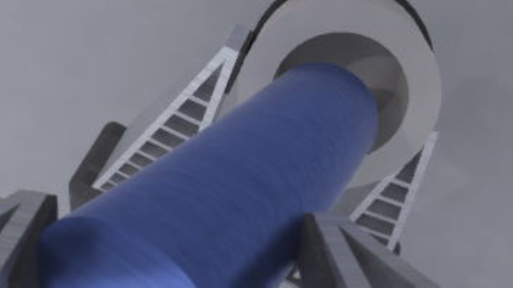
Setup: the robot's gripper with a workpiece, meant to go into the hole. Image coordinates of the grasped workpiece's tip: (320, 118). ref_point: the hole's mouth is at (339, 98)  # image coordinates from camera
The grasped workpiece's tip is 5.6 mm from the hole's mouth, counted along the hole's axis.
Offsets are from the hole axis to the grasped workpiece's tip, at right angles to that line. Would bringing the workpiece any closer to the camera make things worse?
No
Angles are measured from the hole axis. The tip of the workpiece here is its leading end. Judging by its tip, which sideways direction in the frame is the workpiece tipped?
Right
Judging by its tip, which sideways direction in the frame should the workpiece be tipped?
Left
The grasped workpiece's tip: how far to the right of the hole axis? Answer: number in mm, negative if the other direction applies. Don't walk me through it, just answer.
-3.5
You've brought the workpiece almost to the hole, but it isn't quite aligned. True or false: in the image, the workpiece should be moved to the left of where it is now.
False
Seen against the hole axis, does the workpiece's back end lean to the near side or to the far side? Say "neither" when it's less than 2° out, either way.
neither
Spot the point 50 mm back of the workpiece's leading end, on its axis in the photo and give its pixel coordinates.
(197, 241)
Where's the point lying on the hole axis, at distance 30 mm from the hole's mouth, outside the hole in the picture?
(338, 161)
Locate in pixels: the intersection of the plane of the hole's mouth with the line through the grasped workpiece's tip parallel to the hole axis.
(321, 108)
